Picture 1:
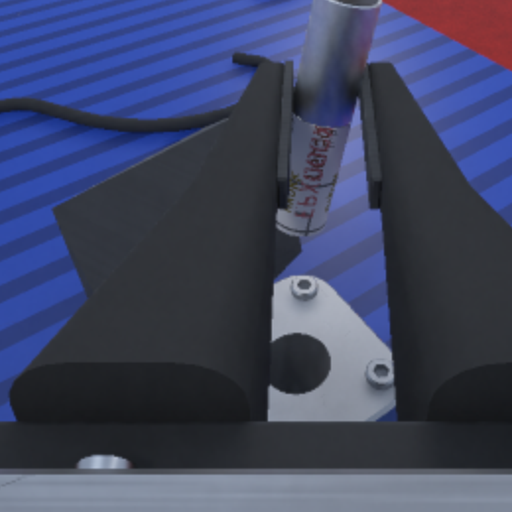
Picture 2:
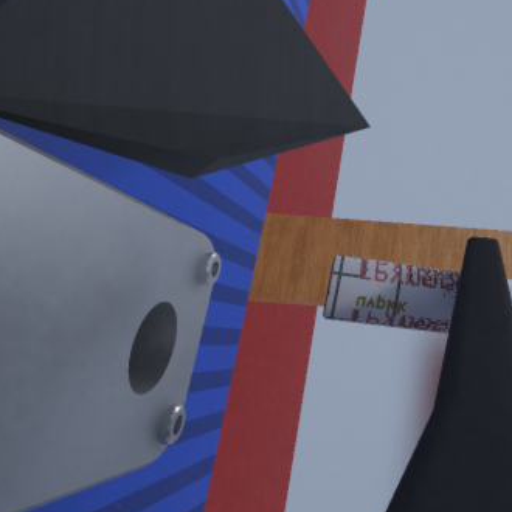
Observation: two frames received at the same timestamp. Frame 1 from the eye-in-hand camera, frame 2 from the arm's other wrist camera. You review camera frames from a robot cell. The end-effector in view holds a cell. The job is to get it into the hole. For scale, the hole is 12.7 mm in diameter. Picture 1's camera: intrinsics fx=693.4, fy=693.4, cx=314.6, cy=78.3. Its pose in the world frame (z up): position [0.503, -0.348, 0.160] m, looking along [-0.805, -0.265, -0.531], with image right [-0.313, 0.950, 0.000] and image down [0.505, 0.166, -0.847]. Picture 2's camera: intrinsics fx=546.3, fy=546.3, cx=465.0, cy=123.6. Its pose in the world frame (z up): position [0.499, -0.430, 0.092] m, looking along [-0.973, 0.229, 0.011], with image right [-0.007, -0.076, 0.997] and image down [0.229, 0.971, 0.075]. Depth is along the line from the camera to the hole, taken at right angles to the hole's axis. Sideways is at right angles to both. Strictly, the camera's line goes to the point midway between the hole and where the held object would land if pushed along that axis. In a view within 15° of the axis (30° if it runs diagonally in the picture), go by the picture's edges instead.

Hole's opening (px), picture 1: (296, 362)
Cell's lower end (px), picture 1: (297, 218)
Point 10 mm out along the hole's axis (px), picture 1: (295, 326)
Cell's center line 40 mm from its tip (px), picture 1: (343, 16)
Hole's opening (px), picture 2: (154, 346)
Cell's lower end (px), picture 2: (328, 285)
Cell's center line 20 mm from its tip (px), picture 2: (443, 300)
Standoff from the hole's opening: 0.022 m
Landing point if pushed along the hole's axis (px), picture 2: (196, 276)
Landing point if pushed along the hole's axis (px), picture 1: (298, 301)

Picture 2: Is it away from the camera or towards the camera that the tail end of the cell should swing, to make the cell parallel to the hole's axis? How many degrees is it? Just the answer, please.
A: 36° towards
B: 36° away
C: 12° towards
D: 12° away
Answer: C

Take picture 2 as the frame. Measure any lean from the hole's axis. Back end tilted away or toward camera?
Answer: away

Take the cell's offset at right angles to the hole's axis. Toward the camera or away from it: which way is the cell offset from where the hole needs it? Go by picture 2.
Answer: Away

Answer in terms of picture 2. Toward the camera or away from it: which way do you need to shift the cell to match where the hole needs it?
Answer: Toward

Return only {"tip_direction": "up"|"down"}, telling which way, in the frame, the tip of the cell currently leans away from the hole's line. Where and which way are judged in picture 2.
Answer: {"tip_direction": "up"}

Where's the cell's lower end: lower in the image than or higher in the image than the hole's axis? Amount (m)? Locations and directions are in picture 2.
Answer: Higher, 0.011 m
